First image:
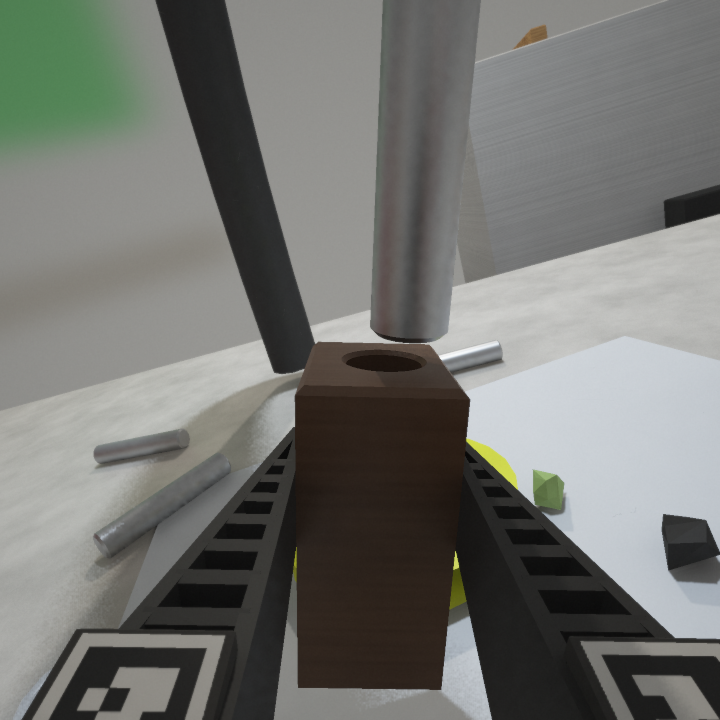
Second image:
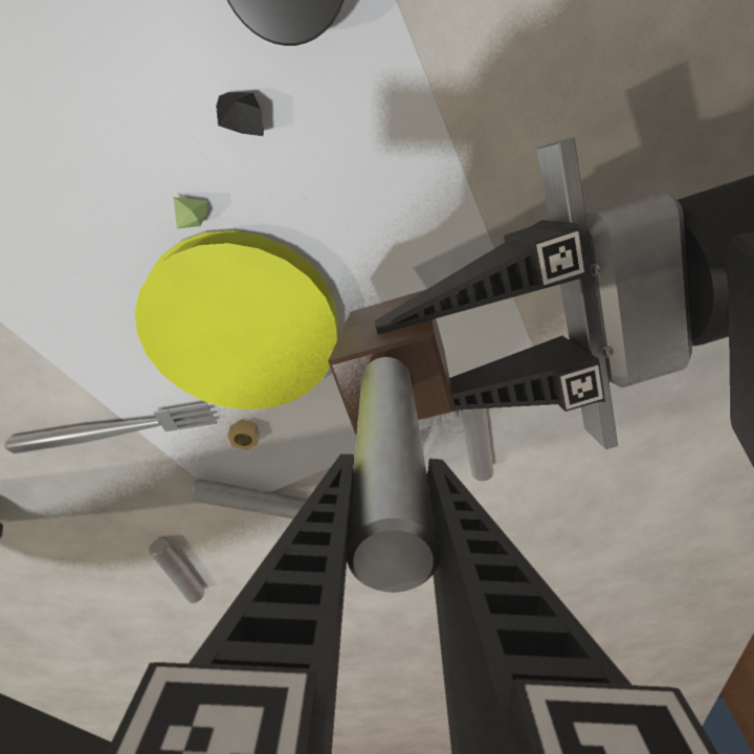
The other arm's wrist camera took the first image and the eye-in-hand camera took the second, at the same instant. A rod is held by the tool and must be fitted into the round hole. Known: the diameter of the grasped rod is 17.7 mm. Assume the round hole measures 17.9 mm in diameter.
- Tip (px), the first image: (408, 334)
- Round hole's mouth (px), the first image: (383, 359)
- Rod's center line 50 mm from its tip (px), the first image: (425, 82)
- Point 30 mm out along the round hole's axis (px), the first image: (389, 226)
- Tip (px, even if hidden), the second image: (386, 378)
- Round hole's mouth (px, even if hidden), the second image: (387, 385)
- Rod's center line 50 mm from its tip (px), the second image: (388, 448)
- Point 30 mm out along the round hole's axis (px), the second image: (383, 422)
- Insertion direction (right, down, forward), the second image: [0.08, -0.40, 0.91]
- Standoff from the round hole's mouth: 6.6 mm
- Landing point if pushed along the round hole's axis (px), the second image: (387, 372)
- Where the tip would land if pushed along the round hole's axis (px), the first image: (406, 361)
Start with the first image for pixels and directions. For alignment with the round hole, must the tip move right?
No
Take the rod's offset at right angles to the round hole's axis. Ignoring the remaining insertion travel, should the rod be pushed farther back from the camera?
Yes.
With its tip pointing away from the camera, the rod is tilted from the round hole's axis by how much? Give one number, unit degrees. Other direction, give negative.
4
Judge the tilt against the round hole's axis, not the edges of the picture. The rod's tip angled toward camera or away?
away
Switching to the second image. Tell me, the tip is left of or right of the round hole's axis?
Left
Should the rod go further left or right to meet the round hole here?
right
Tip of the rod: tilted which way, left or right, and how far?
4° to the left
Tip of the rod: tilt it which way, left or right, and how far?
4° to the right
